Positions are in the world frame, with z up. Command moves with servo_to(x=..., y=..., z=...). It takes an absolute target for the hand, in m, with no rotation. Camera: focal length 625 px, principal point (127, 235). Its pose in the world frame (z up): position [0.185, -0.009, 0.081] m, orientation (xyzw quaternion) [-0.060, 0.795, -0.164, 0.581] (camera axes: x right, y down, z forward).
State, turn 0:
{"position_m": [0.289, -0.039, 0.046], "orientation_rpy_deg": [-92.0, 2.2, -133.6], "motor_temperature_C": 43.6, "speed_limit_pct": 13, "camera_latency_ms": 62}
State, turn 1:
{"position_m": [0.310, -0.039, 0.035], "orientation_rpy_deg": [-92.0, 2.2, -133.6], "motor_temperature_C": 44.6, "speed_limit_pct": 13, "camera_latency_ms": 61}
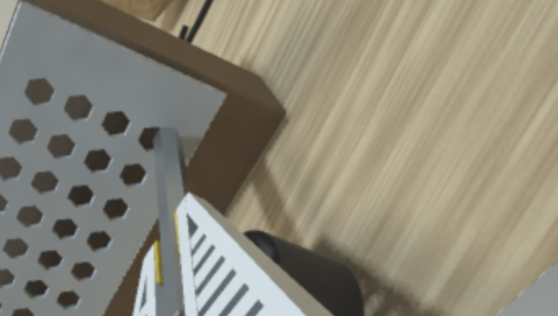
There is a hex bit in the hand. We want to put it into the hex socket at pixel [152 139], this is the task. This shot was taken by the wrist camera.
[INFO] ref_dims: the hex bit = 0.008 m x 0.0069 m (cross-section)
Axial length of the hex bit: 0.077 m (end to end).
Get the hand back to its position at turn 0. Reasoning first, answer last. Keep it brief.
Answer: Now at [0.310, -0.039, 0.035]
Move by [-0.021, 0.000, 0.011]
x: 0.310 - 0.021 = 0.289
y: -0.039 + 0.000 = -0.039
z: 0.035 + 0.011 = 0.046
=> servo_to(x=0.289, y=-0.039, z=0.046)
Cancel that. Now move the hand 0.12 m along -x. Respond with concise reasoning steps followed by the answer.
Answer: Now at [0.310, -0.039, 0.035]
Move by [-0.120, 0.000, 0.000]
x: 0.310 - 0.120 = 0.190
y: -0.039 + 0.000 = -0.039
z: 0.035 + 0.000 = 0.035
=> servo_to(x=0.190, y=-0.039, z=0.035)
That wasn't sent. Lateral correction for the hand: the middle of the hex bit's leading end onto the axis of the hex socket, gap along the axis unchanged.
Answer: servo_to(x=0.312, y=-0.037, z=0.038)
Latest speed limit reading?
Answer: 13%
